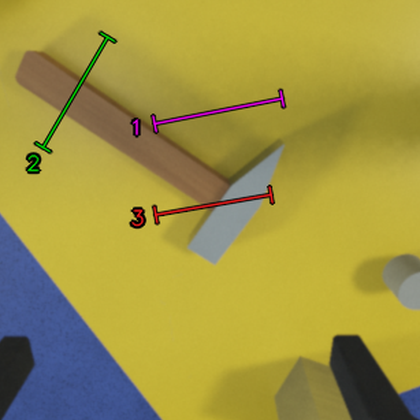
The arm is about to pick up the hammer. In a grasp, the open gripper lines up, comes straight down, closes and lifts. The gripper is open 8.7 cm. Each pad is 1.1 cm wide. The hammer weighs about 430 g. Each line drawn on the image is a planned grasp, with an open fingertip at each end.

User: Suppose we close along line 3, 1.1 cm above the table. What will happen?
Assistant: It's held firmly, and lifts cleanly.
